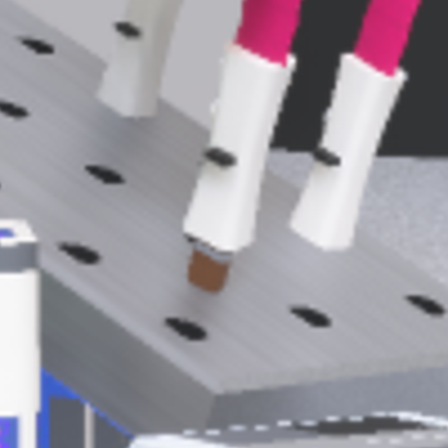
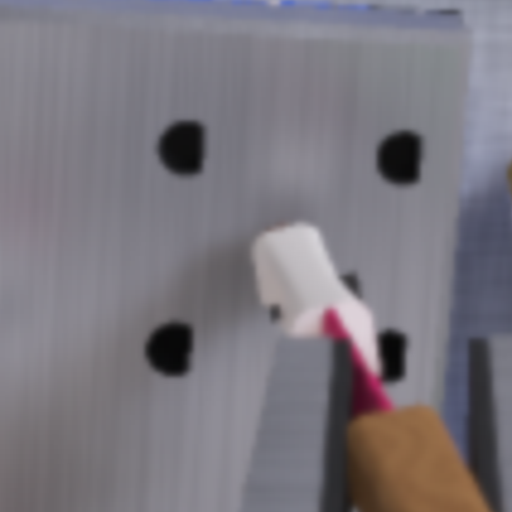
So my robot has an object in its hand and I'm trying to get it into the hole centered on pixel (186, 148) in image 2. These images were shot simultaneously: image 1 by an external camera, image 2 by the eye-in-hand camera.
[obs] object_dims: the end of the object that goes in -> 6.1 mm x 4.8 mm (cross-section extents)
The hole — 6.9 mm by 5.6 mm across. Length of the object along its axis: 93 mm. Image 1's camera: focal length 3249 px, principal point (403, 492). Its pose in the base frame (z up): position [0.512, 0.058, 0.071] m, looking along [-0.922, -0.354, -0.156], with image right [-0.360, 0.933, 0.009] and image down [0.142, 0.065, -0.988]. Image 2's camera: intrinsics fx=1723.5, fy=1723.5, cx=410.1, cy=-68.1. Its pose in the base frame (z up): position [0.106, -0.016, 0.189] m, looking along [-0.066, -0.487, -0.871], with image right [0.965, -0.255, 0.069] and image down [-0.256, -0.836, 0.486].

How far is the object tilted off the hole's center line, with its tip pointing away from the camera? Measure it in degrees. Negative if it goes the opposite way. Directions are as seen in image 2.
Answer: 1
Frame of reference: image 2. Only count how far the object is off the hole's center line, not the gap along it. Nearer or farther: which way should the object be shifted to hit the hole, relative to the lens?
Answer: Nearer
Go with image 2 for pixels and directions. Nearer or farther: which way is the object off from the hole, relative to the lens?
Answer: Farther
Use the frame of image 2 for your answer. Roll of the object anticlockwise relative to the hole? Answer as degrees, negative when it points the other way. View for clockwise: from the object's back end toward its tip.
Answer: 13
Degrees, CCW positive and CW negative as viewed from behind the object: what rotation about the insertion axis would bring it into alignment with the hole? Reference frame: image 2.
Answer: -13°
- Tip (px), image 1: (205, 285)
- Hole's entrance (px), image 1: (309, 316)
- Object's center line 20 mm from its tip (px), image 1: (233, 167)
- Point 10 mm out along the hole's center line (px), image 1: (328, 257)
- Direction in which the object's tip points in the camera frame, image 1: [-0.24, 0.84, 0.50]
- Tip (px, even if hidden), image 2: (279, 247)
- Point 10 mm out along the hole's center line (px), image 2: (184, 168)
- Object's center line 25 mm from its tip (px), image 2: (313, 309)
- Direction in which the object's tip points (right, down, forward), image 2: [-0.22, -0.09, 0.97]
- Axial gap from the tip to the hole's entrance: 0.3 mm
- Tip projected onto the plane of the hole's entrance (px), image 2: (279, 246)
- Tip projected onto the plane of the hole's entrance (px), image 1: (204, 287)
